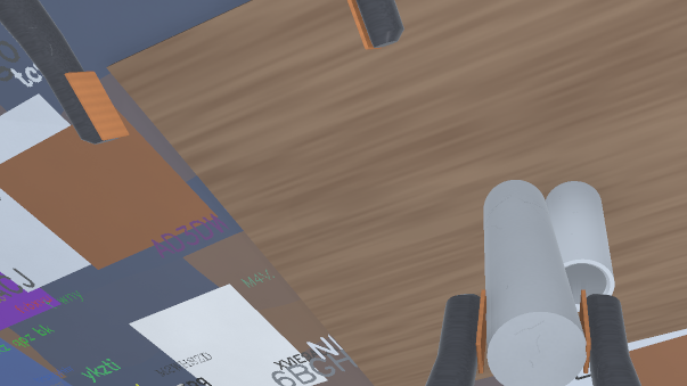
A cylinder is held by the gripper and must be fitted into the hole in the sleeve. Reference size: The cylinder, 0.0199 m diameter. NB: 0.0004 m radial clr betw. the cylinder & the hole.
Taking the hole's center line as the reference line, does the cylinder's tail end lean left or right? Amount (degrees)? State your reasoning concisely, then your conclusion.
Leading end at [515, 210]
50 mm back along its center line: [526, 286]
If it were straight, that would be at [510, 318]
The difference has a component of 18.9 px right
At about 4.08 px/mm, that's 18.9 / 4.08 = 4.6 mm
Its tail end leans asin(4.6 / 50) = 5° that way, so its leading end points left
=> 5° right

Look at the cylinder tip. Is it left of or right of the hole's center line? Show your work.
Leading end at [515, 210], hole at [580, 286]
Gap along the axis ≈ 19.0 mm
Pushed straight in, it lands at [516, 180]
Its miss has a component of 59.5 px left
Scale that way ≈ 2.74 px/mm
Offset = 59.5 / 2.74 = 21.7 mm
=> left

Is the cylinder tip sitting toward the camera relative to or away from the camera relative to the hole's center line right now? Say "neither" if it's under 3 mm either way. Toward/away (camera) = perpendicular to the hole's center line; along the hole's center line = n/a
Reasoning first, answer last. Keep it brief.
Leading end at [515, 210], hole at [580, 286]
Gap along the axis ≈ 19.0 mm
Pushed straight in, it lands at [516, 180]
Its miss has a component of 108.4 px toward the camera
Scale that way ≈ 2.28 px/mm
Offset = 108.4 / 2.28 = 47.5 mm
=> toward

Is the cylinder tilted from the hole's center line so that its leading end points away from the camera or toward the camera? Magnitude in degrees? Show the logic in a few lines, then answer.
If it were straight, the cylinder would be seen about 32° from end-on
It's seen about 21° from end-on
Its tail end leans 32 - 21 = 11° toward the camera, so its leading end points away from the camera
=> 11° away
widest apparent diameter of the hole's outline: 53 px
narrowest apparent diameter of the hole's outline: 40 px
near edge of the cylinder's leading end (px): [512, 179]
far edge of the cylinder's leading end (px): [517, 240]
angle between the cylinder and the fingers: 12°
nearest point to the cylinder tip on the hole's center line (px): [583, 319]
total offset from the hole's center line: 52.2 mm
